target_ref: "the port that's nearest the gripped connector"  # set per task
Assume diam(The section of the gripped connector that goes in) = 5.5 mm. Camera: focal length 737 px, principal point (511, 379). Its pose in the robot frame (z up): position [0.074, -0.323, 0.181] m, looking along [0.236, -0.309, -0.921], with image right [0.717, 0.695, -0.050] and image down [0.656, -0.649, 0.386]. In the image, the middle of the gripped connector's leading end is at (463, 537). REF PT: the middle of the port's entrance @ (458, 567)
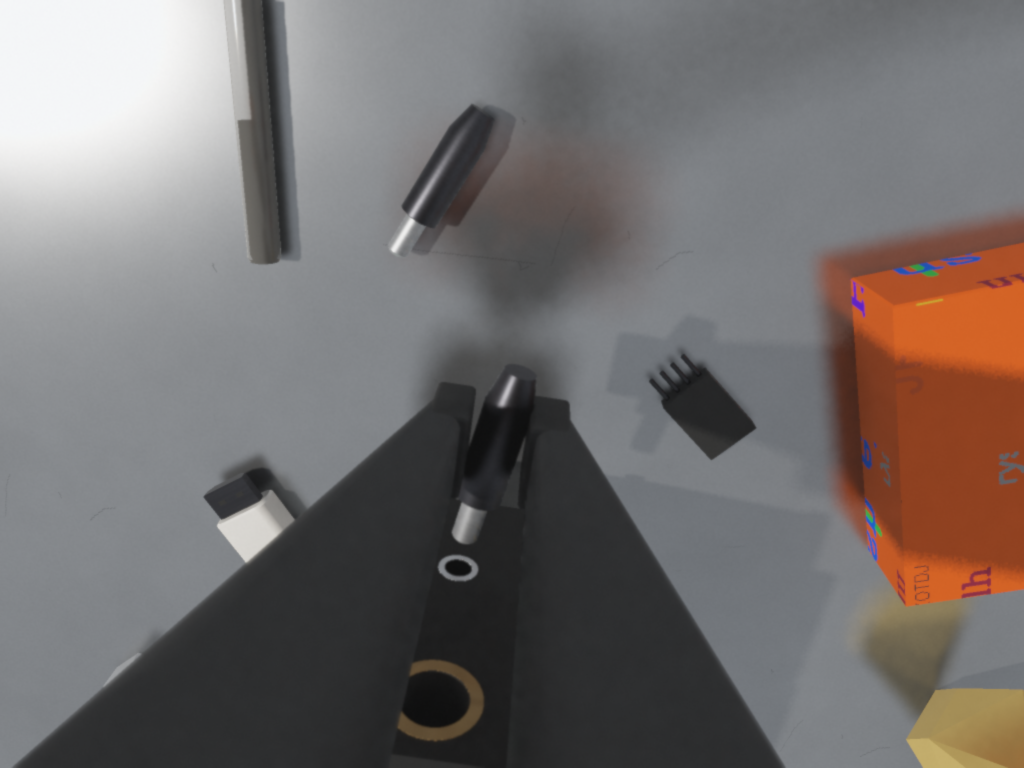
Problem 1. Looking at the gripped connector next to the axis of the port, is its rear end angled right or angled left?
right
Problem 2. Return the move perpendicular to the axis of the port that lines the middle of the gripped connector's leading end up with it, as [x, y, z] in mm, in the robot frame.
[-0.3, -0.2, -2.6]
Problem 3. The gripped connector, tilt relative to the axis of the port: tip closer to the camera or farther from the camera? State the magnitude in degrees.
1.7° farther
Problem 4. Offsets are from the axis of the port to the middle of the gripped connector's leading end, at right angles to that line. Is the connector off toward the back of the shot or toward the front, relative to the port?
Toward the front
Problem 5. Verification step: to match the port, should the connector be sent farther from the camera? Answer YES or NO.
YES
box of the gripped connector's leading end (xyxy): [455, 531, 472, 544]
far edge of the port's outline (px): (459, 559)
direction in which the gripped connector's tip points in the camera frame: [-0.29, 0.87, 0.41]
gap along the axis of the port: 9.8 mm
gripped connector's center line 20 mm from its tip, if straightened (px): (475, 454)
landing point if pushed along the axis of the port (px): (458, 575)
